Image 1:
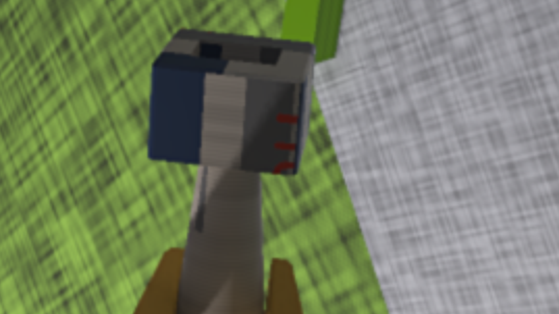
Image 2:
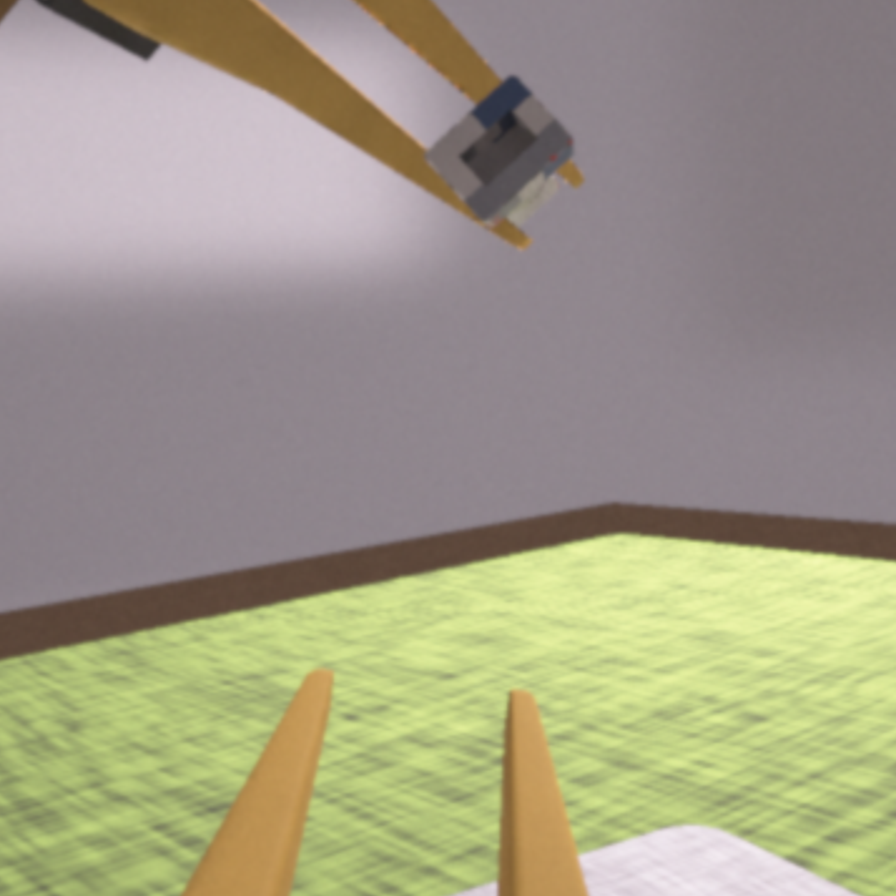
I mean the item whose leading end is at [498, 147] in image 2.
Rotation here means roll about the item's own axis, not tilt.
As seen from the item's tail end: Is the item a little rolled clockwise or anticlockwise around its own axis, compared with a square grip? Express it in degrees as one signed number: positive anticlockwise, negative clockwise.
7

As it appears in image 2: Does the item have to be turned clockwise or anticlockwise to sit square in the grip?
anticlockwise

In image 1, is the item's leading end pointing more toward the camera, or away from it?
toward

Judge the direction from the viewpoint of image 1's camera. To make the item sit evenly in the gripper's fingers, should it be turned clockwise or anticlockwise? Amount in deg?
7° anticlockwise

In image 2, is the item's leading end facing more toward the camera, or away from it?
toward
